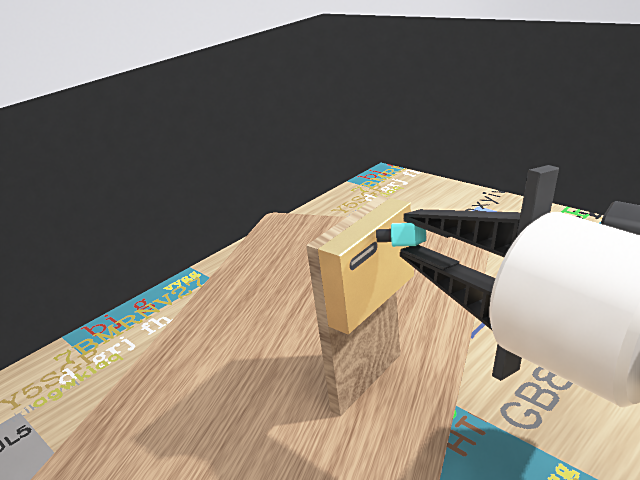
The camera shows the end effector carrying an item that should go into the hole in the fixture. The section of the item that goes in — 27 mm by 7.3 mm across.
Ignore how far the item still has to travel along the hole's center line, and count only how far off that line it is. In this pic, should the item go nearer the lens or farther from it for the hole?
Farther
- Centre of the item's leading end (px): (378, 236)
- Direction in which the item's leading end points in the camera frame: [-0.98, 0.04, 0.17]
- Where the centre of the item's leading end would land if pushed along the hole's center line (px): (366, 232)
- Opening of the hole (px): (363, 255)
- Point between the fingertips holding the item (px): (409, 232)
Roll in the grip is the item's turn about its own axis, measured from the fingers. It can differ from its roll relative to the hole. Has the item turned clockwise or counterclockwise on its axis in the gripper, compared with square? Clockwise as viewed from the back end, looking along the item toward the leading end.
Clockwise
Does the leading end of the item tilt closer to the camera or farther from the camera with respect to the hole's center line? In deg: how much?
Closer, 27°
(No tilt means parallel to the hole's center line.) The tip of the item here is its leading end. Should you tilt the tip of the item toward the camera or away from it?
away
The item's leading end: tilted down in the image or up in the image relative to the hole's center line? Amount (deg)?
Down, 19°
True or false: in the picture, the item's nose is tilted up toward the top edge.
False
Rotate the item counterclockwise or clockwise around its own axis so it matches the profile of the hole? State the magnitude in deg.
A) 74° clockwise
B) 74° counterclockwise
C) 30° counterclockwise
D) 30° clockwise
C
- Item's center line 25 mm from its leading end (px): (423, 234)
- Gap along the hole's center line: 8.3 mm
